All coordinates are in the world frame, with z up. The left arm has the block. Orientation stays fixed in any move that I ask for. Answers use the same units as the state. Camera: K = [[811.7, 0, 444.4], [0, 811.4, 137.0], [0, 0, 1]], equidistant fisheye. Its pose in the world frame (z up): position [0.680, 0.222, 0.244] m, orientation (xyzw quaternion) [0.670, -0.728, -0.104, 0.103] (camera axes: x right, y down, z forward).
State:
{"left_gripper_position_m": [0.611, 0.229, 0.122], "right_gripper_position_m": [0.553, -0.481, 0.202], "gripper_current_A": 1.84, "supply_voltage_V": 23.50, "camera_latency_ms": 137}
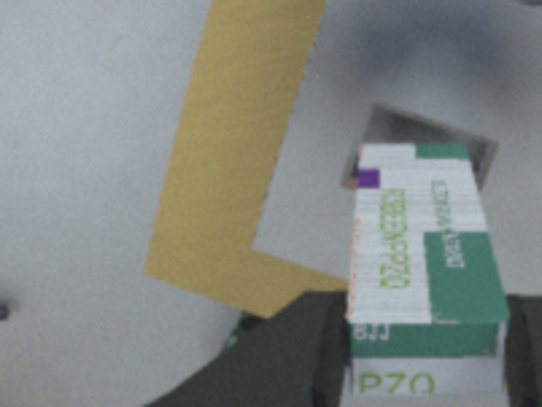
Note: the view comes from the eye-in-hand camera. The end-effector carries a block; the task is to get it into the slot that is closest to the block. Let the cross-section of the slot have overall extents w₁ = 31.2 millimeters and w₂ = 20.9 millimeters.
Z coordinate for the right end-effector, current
0.202

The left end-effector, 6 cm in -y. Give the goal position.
[0.611, 0.169, 0.122]
